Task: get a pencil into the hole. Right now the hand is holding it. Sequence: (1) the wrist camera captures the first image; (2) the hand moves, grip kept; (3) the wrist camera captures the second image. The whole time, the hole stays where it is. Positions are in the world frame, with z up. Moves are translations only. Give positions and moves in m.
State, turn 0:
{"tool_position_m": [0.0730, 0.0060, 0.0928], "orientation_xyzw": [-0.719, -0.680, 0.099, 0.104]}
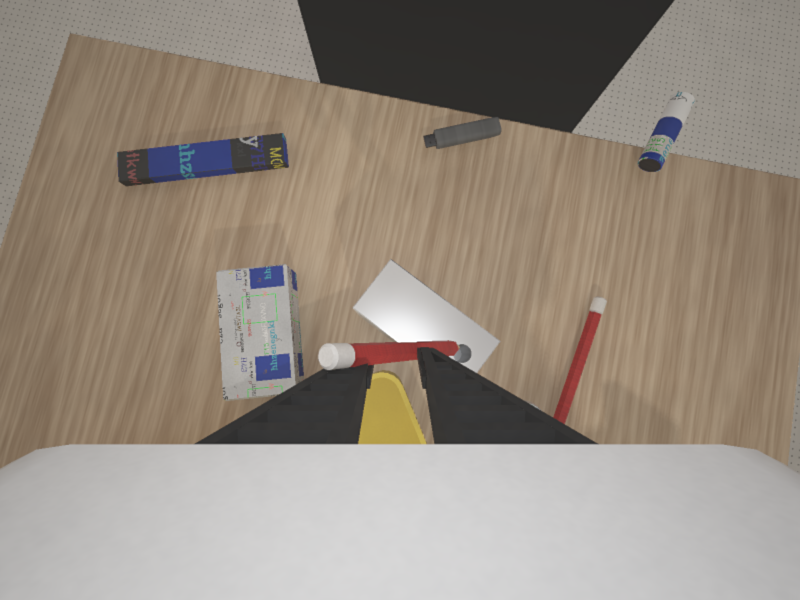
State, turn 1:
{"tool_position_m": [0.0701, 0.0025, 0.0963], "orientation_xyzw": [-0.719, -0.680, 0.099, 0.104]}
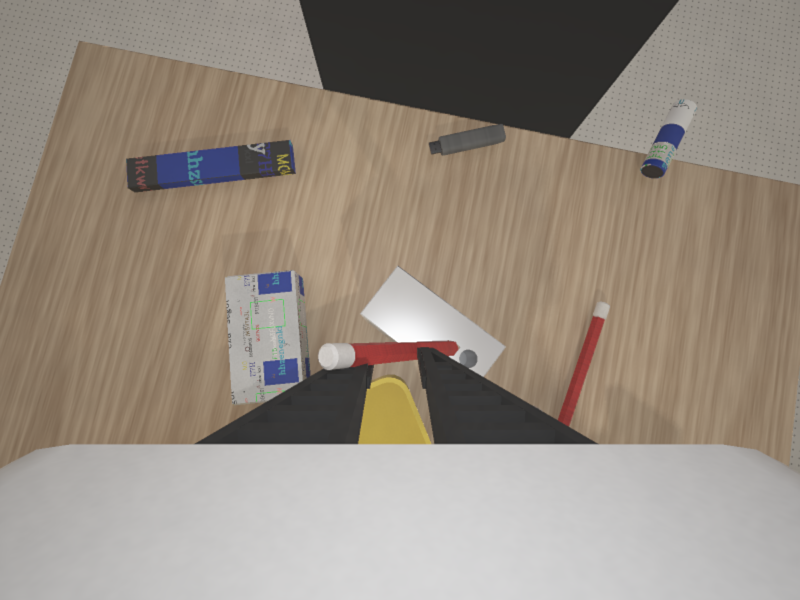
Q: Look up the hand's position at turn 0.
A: [0.0730, 0.0060, 0.0928]
